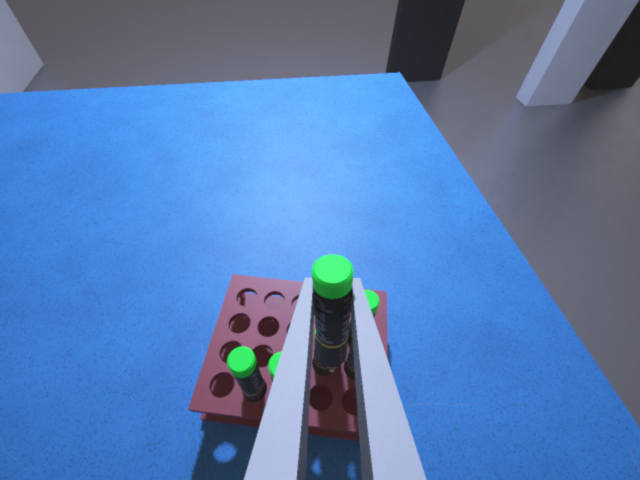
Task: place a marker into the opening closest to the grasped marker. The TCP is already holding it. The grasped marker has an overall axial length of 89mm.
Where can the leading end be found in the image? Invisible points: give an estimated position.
(331,370)
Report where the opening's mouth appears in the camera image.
(320,397)
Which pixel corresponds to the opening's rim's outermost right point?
(332,397)
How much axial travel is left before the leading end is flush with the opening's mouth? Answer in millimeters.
Unclear from nearly end-on: probably 43 to 68 mm. A side view would help.
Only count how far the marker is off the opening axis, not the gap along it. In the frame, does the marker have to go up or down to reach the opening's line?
It has to go down in the frame.
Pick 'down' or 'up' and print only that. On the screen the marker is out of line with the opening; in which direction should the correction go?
down
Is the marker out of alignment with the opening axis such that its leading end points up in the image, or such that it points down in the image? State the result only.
down
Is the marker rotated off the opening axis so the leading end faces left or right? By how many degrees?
right, 3°
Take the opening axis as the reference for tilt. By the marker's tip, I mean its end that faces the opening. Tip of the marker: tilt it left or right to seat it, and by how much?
Left by 3°
